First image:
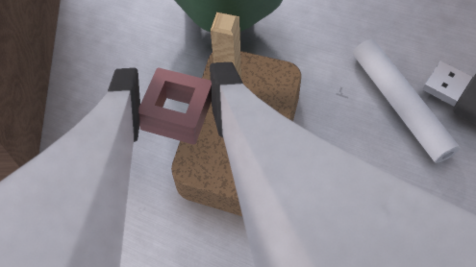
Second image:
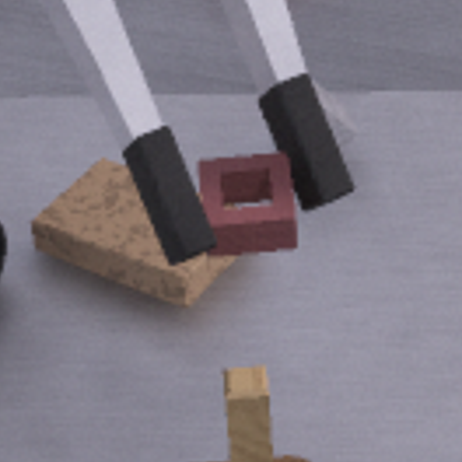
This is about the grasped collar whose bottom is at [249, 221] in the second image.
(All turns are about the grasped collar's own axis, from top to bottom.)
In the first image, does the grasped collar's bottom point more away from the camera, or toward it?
Away
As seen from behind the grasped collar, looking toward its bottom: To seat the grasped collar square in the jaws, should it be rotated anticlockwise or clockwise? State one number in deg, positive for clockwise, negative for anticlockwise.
-22
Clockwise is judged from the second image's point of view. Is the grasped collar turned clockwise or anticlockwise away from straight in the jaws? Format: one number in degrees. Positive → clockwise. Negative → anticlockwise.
+22
